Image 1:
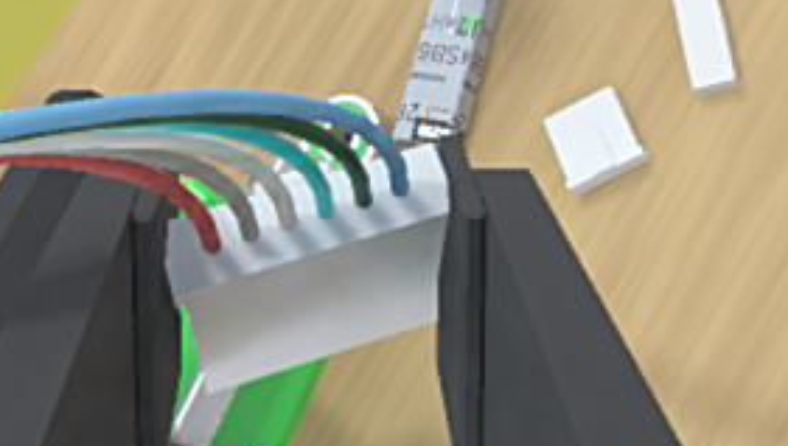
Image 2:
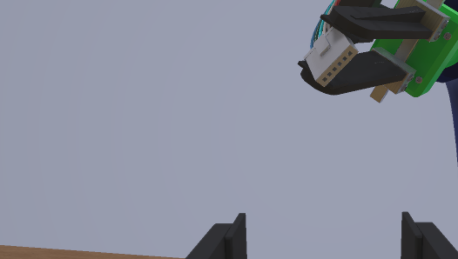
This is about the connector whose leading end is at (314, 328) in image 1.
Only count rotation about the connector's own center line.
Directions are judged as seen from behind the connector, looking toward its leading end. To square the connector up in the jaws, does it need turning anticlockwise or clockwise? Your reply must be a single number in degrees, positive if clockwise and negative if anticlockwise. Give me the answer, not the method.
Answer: 17
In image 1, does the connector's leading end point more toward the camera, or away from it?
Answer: away
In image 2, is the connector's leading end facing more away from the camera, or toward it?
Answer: toward
